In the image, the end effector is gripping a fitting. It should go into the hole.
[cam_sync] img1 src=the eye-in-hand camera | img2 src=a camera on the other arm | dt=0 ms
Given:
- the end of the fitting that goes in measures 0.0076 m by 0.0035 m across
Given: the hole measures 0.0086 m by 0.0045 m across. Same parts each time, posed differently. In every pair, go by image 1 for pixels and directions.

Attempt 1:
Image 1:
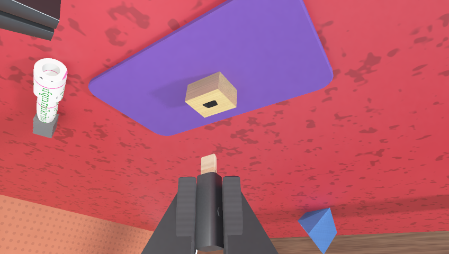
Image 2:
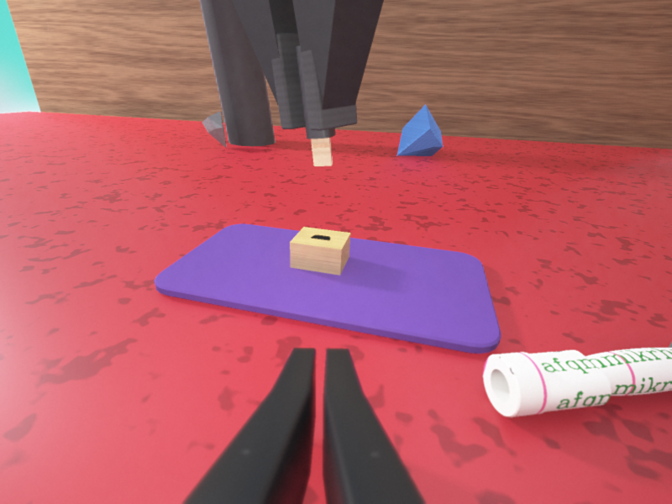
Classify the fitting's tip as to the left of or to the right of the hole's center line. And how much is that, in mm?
2.3 mm right
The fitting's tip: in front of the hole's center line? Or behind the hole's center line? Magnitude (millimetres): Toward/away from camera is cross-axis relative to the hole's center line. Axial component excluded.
2.4 mm behind
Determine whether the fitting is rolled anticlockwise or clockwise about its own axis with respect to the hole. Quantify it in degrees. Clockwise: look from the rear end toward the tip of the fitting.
5° clockwise
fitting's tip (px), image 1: x=209, y=157

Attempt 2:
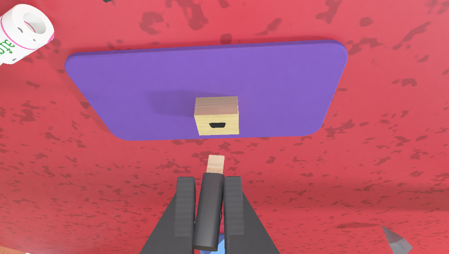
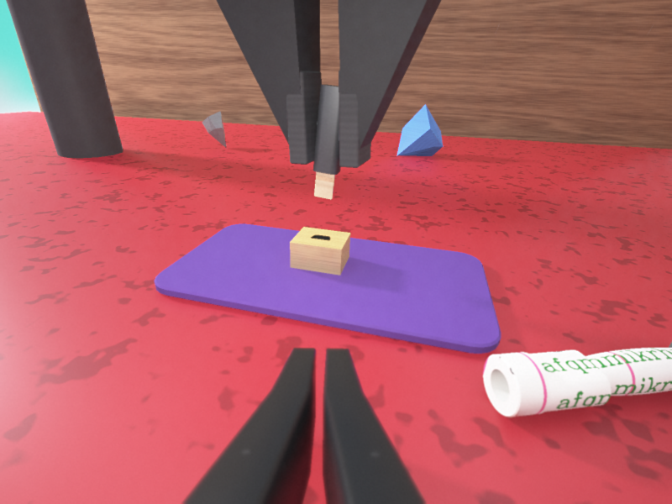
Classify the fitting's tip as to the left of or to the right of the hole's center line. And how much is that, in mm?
0.3 mm right
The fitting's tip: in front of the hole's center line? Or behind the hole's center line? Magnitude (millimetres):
2.6 mm behind
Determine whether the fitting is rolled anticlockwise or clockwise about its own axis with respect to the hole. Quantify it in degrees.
0°
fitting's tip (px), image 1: x=216, y=156

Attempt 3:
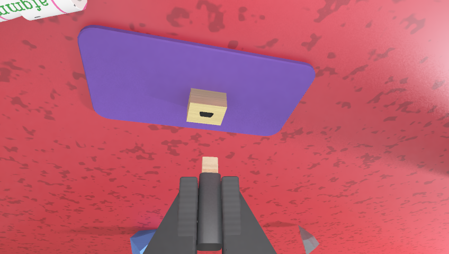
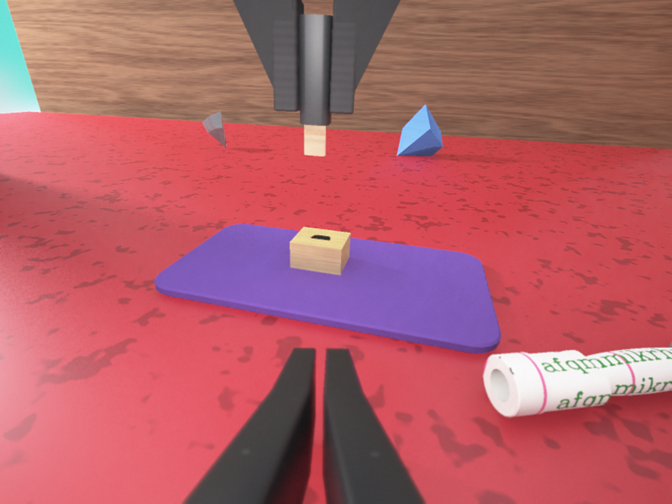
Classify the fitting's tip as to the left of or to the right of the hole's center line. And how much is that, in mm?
1.9 mm right
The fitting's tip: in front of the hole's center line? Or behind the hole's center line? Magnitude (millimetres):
8.9 mm in front
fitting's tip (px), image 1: x=209, y=158

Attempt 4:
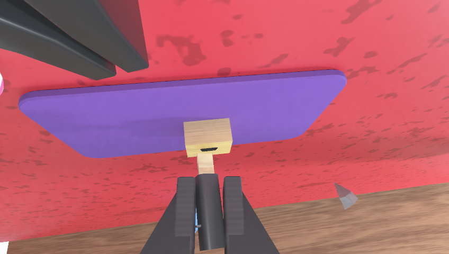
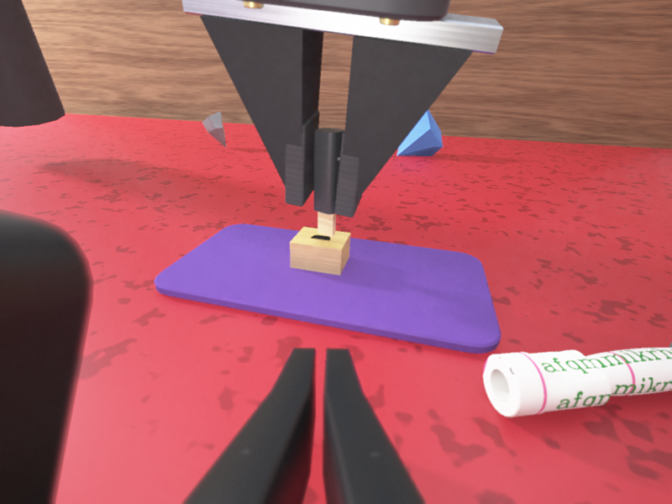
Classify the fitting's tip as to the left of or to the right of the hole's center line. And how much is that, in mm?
2.8 mm left
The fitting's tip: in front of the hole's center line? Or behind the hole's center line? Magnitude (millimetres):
1.0 mm in front
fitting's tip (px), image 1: x=203, y=154

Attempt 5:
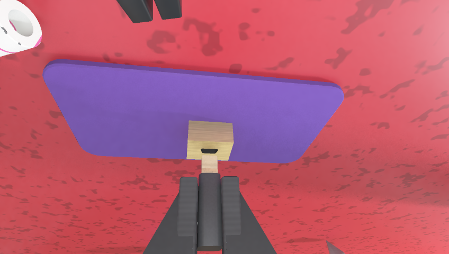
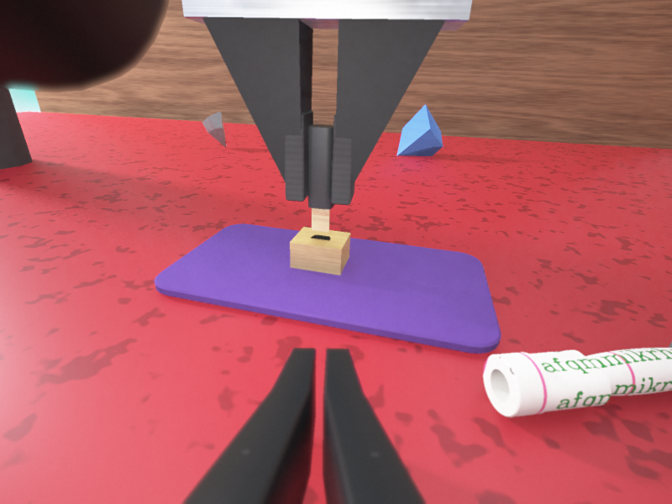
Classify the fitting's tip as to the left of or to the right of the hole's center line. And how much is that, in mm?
0.0 mm
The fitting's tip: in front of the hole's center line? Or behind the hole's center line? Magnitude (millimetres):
0.3 mm in front
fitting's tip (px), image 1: x=209, y=157
